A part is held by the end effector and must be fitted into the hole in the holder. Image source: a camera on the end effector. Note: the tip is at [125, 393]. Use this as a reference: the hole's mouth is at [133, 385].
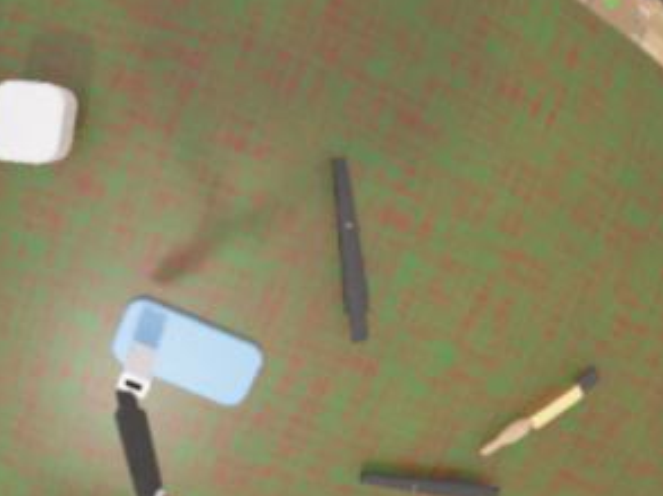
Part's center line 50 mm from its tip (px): [148, 487]
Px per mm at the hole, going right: 2.6
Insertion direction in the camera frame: [-0.04, -0.33, 0.94]
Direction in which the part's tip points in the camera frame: [-0.28, -0.47, 0.84]
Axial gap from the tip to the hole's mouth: 17.5 mm
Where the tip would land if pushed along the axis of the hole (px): [130, 374]
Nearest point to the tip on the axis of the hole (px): [128, 404]
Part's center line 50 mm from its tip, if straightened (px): [104, 465]
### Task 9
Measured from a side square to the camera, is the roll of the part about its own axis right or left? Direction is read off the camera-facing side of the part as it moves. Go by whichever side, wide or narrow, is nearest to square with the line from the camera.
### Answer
Right
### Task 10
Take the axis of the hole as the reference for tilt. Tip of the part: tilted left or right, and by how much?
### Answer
Left by 16°
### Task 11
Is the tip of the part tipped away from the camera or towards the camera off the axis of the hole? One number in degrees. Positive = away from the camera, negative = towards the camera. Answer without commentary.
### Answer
-5
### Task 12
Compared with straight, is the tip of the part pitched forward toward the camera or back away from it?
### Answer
The tip is pitched forward toward the camera.
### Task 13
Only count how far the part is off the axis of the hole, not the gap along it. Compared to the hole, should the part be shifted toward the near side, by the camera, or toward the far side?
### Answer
Toward the far side, 4.0 mm.
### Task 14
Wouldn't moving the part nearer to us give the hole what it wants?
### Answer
No
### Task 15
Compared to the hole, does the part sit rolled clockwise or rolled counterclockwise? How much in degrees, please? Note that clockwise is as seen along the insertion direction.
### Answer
Unclear from this view: somewhere between 19° clockwise and 12° counterclockwise. A closer look or another angle would help.
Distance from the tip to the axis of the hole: 4.6 mm
